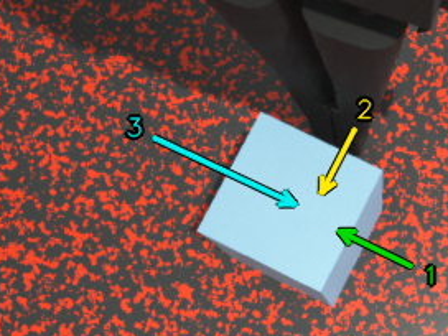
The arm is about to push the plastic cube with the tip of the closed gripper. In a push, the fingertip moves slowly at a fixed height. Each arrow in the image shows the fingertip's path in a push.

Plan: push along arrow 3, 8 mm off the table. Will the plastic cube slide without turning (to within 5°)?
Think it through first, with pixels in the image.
The push goes from (154, 138) to (294, 203).
In the image, it goes mostly right.
The center of mass is at (300, 219). Projected to the push's height, it's at (305, 228).
The push's line passes above the center of mass.
Pushing right, above the center of mass, turns it clockwise.
Answer: No.
